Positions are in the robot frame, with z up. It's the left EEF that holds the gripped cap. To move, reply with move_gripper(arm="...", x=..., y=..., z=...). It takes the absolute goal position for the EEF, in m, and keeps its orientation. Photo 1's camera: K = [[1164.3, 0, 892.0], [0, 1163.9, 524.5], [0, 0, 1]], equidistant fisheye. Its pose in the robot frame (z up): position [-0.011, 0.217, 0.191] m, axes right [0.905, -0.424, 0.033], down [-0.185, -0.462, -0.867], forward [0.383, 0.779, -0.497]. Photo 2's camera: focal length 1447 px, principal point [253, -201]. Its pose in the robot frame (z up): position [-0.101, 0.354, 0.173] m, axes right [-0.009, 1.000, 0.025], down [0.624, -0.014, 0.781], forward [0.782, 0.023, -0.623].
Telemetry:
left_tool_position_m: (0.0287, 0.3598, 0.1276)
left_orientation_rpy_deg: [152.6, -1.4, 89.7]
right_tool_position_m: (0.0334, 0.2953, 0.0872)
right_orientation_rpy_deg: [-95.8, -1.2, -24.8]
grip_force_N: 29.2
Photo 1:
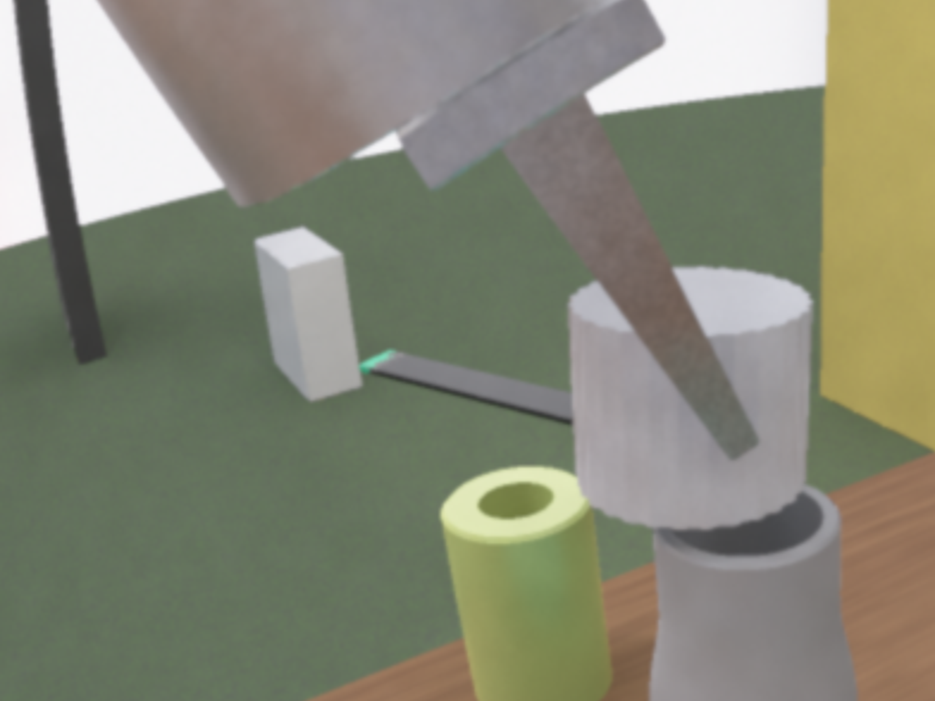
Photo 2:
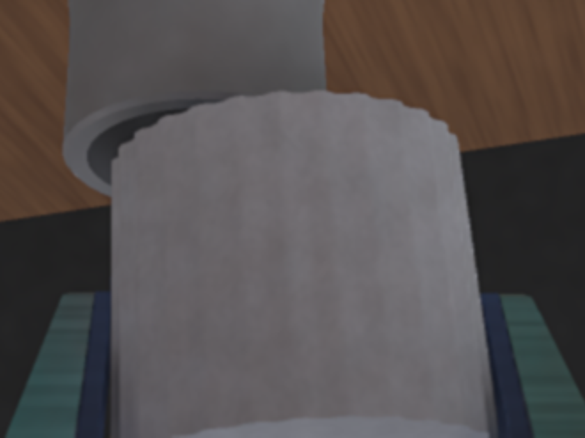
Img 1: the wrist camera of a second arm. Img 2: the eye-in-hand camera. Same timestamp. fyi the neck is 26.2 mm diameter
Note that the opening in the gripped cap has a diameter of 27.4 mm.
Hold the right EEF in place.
move_gripper(arm="right", x=0.0334, y=0.2953, z=0.0872)
